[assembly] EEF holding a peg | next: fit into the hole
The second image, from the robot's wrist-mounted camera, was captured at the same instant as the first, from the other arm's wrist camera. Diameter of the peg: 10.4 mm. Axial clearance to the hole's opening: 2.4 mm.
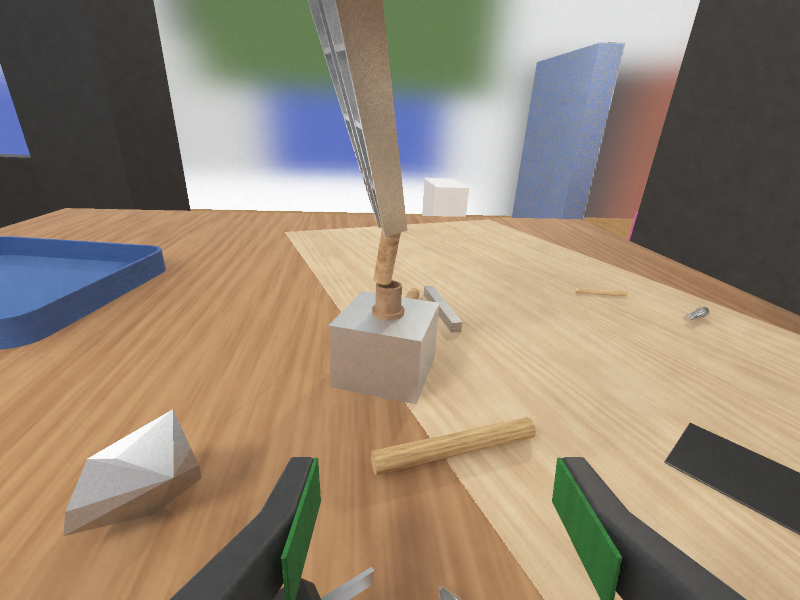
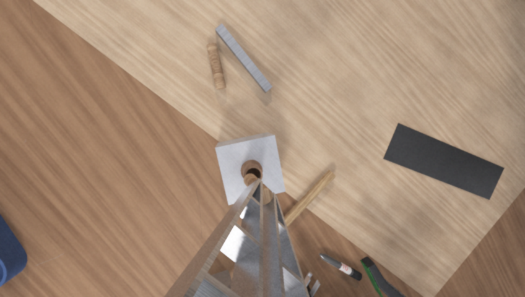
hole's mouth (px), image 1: [389, 284]
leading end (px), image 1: [382, 281]
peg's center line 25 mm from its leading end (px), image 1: [389, 240]
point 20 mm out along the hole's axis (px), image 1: [390, 251]
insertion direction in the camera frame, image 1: [-0.04, 0.90, 0.42]
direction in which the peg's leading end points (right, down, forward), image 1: [-0.19, 0.86, 0.48]
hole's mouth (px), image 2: [253, 175]
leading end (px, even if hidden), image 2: [249, 179]
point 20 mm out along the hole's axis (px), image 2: [255, 182]
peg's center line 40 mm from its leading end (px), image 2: [264, 195]
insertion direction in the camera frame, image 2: [-0.13, -0.13, 0.98]
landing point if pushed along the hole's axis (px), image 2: [249, 178]
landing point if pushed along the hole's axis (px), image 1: [382, 285]
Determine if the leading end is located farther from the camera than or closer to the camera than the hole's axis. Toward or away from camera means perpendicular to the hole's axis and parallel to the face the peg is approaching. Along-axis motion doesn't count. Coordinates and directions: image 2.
farther
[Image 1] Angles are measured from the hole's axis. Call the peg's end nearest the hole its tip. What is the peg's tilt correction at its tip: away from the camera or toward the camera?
The tip needs 4° toward the camera.
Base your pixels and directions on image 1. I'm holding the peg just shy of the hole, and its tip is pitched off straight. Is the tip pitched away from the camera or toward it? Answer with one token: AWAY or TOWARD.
AWAY
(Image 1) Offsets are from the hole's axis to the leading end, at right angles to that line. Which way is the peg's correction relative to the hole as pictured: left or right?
Right
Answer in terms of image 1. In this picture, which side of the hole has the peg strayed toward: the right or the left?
It has strayed toward the left.
